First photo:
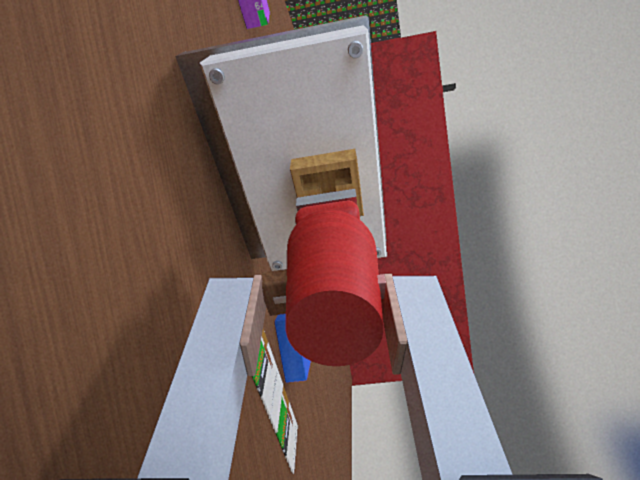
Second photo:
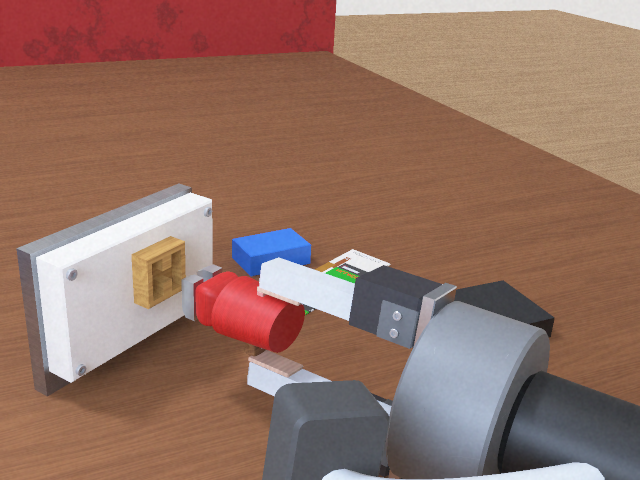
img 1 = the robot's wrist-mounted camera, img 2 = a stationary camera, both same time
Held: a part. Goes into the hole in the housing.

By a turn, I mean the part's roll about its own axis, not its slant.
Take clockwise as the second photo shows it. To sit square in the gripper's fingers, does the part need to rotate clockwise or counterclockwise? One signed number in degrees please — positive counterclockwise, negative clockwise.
-9
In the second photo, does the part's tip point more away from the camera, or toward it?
Away
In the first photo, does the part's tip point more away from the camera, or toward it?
Away
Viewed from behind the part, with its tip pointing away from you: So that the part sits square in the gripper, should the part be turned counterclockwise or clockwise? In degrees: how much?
Clockwise, 9°
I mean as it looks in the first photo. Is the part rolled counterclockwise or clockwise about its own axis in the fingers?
Counterclockwise
